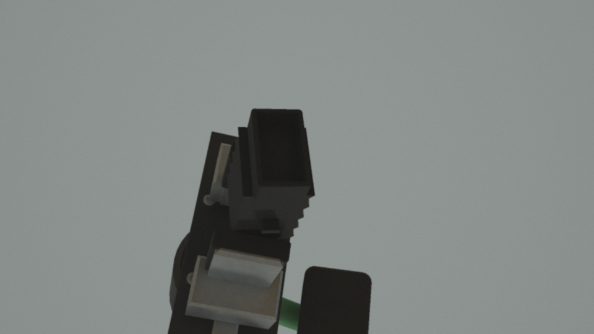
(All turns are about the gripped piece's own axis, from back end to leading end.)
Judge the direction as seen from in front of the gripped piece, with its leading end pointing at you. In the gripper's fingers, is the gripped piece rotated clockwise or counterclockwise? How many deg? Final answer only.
13° counterclockwise
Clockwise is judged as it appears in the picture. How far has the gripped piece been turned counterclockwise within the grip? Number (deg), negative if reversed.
13
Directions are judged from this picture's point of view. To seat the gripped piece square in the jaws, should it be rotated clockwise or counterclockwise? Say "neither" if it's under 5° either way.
clockwise
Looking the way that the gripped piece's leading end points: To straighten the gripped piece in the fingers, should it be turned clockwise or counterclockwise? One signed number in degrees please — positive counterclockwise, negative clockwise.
13
